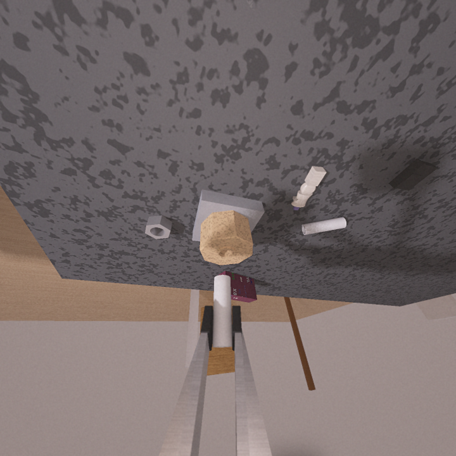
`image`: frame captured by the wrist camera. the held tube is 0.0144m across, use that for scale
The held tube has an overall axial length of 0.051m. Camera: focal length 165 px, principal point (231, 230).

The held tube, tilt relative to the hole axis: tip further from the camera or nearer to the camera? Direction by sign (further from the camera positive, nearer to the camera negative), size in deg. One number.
-1.6
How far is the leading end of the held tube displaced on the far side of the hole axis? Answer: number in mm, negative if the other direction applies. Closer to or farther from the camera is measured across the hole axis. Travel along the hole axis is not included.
-0.3
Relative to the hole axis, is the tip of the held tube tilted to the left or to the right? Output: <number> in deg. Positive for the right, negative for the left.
+2.4
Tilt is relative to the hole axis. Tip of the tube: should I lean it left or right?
Left.
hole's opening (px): (226, 253)
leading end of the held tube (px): (222, 278)
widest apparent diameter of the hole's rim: 15 px
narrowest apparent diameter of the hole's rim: 7 px
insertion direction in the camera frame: [-0.08, -0.78, 0.62]
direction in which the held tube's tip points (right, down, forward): [-0.04, -0.80, 0.60]
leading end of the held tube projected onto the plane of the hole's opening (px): (221, 253)
